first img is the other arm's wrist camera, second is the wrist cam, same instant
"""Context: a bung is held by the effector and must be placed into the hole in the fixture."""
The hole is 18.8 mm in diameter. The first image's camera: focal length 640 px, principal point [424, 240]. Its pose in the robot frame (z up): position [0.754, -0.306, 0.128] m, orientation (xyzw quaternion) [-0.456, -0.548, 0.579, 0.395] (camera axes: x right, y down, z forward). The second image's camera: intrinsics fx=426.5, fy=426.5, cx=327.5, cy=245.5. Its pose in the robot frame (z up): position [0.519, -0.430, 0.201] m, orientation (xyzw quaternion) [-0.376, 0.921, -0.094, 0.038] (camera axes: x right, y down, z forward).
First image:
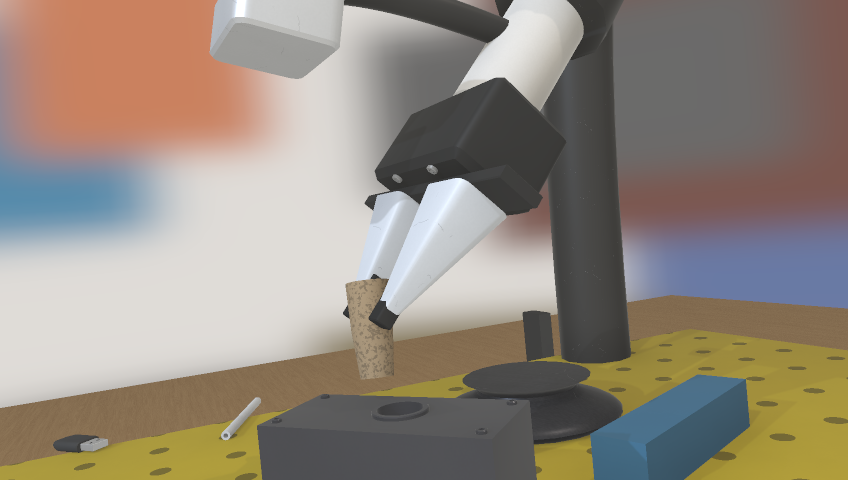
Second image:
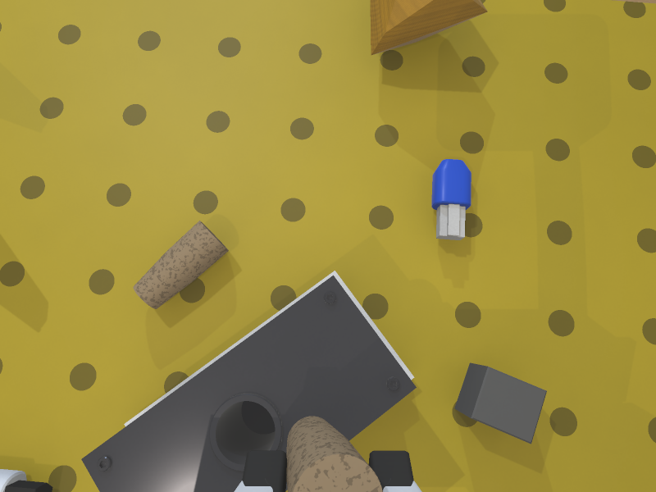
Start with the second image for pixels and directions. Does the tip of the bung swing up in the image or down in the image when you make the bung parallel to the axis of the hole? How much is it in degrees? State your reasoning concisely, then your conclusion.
Tip at [311, 441]
30 mm back along its center line: [328, 482]
If it were straight, that would be at [306, 474]
The difference has a component of 9.0 px down in the image
At about 4.85 px/mm, that's 9.0 / 4.85 = 1.9 mm
Its rear end leans asin(1.9 / 30) = 4° that way, so its tip points up in the image
Answer: down, 4 deg
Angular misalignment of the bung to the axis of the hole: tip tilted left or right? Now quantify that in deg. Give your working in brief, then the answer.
Tip at [311, 441]
30 mm back along its center line: [328, 482]
If it were straight, that would be at [306, 474]
The difference has a component of 22.5 px right
At about 4.45 px/mm, that's 22.5 / 4.45 = 5.1 mm
Its rear end leans asin(5.1 / 30) = 10° that way, so its tip points left
Answer: left, 10 deg
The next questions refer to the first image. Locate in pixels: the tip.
[377, 377]
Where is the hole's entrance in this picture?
[400, 408]
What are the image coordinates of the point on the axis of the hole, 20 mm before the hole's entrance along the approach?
[395, 358]
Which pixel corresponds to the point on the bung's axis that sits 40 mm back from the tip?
[367, 283]
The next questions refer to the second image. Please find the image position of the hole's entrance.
[245, 432]
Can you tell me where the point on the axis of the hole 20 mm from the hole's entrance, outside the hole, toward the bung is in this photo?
[231, 449]
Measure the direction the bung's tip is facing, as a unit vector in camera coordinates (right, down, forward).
[-0.17, 0.14, 0.98]
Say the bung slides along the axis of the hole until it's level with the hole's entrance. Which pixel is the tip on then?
[312, 434]
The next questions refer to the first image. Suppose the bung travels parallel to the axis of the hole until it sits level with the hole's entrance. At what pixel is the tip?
[379, 398]
